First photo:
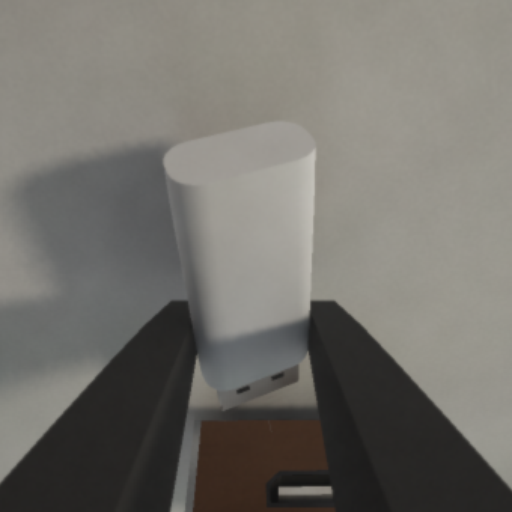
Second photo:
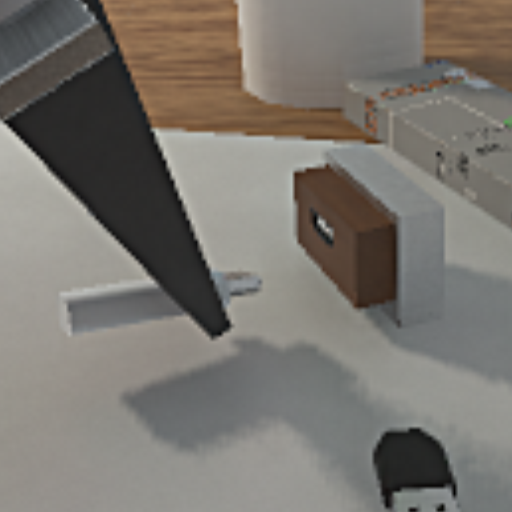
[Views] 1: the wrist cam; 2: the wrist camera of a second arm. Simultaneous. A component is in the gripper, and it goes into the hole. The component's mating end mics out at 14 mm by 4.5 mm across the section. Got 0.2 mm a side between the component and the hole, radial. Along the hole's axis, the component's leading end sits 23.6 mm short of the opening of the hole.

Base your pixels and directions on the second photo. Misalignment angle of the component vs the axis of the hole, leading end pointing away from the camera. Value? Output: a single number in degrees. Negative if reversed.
4
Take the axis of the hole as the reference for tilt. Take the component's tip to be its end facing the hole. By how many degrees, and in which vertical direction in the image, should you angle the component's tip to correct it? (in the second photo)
3° up
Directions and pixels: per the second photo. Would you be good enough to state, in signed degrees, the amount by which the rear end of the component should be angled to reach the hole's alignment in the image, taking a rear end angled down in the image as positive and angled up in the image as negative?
+3°
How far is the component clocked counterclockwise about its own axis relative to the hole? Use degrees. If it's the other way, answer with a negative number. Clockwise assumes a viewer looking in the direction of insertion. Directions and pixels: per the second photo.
21
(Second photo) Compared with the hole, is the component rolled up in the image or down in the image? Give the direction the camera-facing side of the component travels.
Up
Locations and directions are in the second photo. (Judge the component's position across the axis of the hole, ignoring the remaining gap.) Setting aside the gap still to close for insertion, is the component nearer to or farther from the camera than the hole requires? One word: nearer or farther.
nearer
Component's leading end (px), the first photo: (256, 385)
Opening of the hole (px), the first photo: (308, 488)
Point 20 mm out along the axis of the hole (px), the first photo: (313, 426)
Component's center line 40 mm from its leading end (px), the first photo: (244, 212)
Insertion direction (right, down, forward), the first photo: [0.01, 0.86, 0.51]
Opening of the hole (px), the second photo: (322, 228)
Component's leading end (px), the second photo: (252, 281)
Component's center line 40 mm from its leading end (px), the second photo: (101, 307)
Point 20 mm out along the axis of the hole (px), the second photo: (251, 244)
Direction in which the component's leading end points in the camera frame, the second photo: [0.95, -0.16, 0.28]
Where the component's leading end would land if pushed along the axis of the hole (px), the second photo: (337, 261)
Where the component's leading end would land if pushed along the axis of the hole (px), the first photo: (257, 459)
